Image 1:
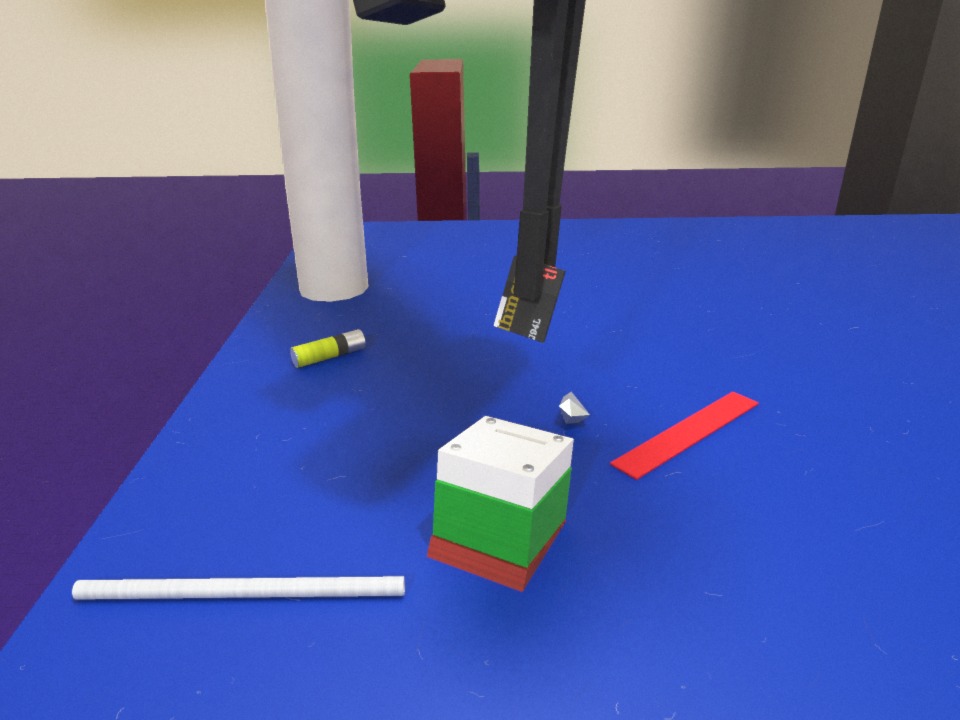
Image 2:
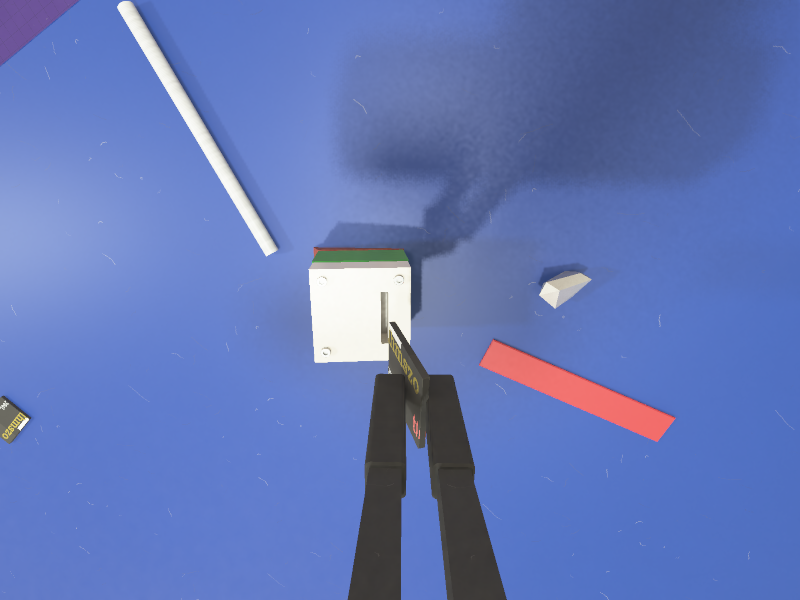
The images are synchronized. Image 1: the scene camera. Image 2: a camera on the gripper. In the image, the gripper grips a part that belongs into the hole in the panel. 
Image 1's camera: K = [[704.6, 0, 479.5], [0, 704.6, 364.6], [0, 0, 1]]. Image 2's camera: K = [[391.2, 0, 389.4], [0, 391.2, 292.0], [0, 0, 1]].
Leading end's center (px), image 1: [518, 334]
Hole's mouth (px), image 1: [520, 436]
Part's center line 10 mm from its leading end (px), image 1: [525, 312]
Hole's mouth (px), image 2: [384, 318]
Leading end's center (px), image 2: [391, 352]
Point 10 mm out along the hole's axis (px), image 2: [385, 326]
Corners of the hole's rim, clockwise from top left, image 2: [380, 292], [388, 292], [388, 343], [381, 343]
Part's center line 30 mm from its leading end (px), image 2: [421, 410]
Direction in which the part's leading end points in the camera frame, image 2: [-0.27, -0.39, 0.88]
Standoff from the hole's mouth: 47.6 mm
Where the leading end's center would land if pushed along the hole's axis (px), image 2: [384, 307]
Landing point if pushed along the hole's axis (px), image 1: [510, 433]
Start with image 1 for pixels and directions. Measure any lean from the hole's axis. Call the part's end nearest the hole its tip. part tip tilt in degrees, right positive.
-11.3
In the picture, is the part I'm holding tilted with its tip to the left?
Yes
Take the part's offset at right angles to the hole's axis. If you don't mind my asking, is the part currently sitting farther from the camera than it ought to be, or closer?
farther
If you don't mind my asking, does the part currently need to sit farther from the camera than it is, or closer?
closer
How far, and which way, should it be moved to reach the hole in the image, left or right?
4.8 mm right
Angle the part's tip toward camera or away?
away
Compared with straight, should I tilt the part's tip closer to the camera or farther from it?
Farther from the camera.
